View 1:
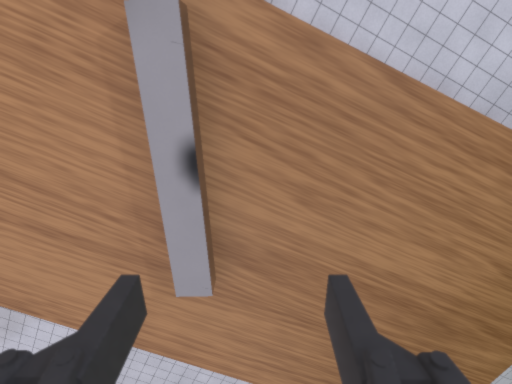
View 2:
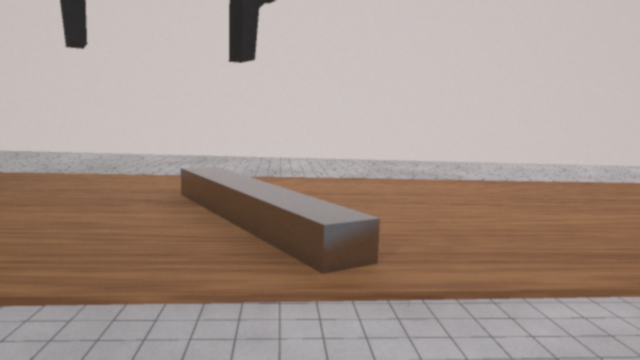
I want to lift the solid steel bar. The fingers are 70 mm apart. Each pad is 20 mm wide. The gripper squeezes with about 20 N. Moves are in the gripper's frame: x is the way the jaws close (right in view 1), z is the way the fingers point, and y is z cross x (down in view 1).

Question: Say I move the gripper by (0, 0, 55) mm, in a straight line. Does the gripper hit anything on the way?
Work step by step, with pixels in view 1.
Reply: Path of the gripper's tip: (234, 295) to (242, 224)
Height above the table: 80 mm to 25 mm
Nothing is in the way.
Answer: No.

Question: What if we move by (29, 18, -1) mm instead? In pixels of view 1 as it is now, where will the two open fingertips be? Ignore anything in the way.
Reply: (220, 331) and (394, 332)

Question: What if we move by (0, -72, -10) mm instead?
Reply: (86, 106) and (357, 104)

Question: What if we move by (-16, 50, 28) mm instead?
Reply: (147, 330) and (277, 330)

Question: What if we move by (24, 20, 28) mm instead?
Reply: (217, 286) and (359, 286)

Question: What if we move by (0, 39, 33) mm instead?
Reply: (176, 309) and (307, 309)

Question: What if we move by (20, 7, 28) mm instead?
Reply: (208, 265) and (355, 265)

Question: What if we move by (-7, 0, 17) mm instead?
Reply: (140, 268) and (300, 268)

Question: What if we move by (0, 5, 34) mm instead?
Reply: (169, 255) and (310, 255)
